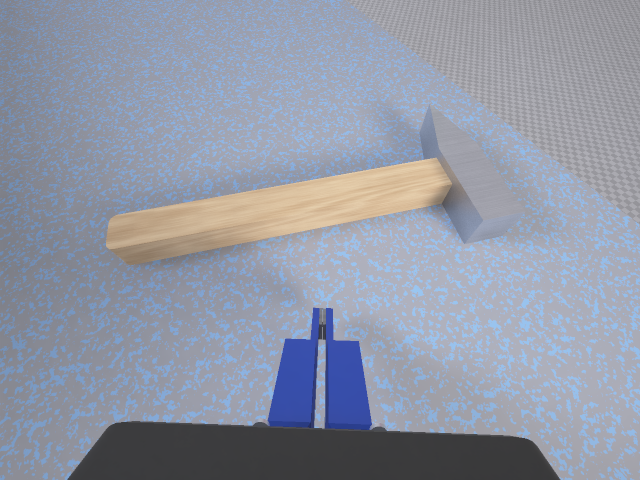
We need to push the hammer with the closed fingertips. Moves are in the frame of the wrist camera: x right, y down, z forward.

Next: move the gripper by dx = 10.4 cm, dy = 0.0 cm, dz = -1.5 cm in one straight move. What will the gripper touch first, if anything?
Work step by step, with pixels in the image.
Path of the gripper's tip: (322, 315) to (524, 321)
Height above the table: 1.5 cm to 2.8 cm
Nothing is in the way.
Answer: Nothing
